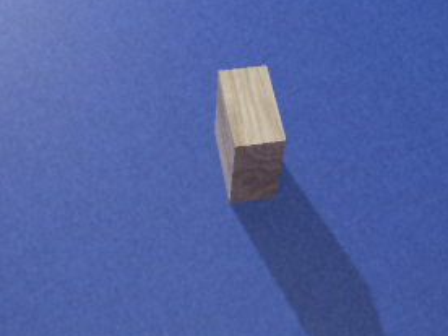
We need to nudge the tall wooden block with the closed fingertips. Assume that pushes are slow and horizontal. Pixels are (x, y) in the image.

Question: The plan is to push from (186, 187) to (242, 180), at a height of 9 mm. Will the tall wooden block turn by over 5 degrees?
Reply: Yes
